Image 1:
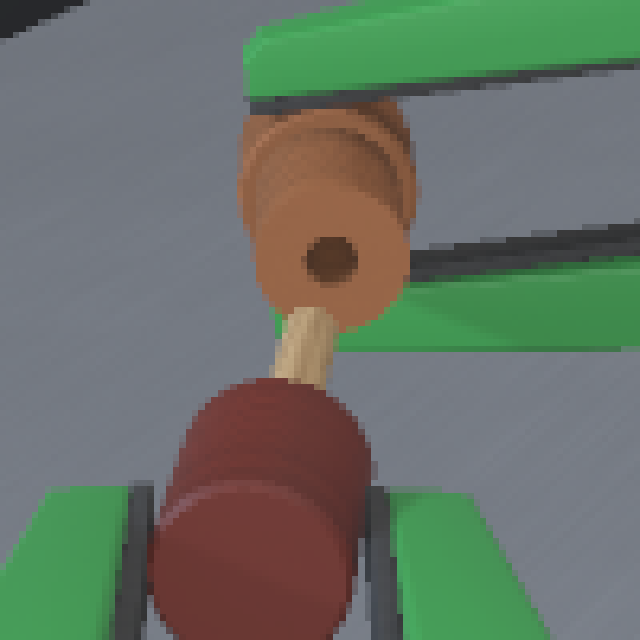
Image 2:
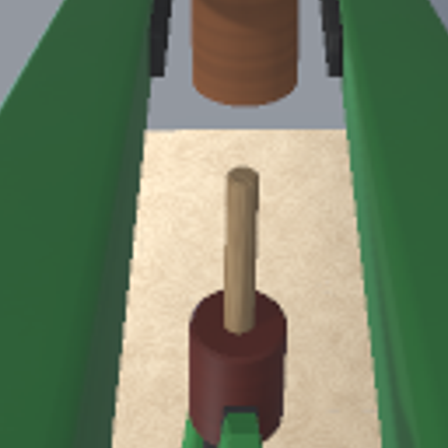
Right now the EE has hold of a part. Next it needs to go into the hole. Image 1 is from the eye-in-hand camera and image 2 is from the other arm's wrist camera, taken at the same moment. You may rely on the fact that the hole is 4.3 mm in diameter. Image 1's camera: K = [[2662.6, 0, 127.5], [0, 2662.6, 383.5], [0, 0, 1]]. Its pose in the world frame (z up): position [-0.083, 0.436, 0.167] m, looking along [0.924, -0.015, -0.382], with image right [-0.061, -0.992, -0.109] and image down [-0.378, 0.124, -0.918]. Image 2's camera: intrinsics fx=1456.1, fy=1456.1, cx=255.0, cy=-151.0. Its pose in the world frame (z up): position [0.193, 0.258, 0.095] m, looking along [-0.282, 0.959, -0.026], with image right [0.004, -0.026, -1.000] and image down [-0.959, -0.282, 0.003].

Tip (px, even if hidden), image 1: [311, 329]
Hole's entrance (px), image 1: [331, 260]
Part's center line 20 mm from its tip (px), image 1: [285, 434]
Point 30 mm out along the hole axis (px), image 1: [340, 407]
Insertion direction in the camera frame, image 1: [0.05, -0.39, 0.92]
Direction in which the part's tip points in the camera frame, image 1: [0.15, -0.38, 0.91]
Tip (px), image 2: [242, 174]
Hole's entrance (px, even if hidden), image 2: [244, 77]
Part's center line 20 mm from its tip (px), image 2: [239, 293]
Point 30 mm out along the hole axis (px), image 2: [243, 282]
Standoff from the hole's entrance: 15.0 mm
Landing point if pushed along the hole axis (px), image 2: [243, 69]
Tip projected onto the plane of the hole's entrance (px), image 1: [309, 260]
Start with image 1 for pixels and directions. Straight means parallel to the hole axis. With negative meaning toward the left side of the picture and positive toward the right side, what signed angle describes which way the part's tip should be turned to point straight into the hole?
-6°
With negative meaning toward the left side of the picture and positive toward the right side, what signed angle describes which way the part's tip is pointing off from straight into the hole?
+6°
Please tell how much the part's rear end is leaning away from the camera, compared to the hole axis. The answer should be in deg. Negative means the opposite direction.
-1
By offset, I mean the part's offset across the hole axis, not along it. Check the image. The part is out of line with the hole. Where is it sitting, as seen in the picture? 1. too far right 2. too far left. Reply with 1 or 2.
2
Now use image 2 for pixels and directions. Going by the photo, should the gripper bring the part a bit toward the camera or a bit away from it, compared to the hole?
A bit toward the camera, 1.8 mm.
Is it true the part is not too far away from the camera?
No
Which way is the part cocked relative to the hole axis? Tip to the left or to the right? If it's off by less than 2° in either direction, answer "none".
none
